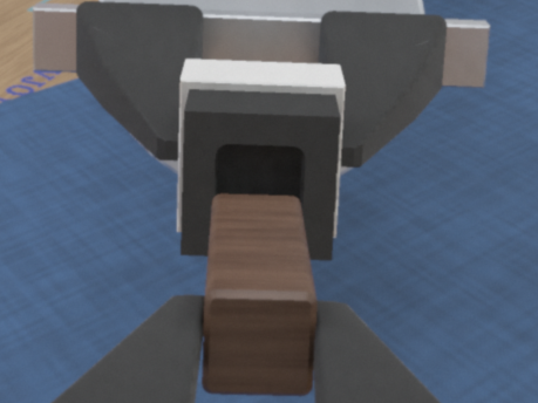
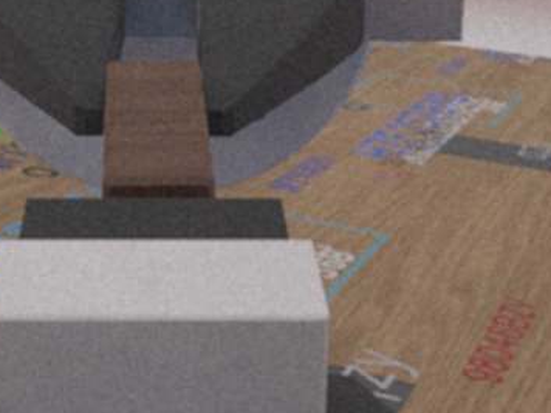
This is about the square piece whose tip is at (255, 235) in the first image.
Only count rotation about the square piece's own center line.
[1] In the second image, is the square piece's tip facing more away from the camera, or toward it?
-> toward

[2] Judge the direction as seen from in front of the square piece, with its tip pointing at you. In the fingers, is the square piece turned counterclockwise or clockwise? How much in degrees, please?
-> 0.2° clockwise
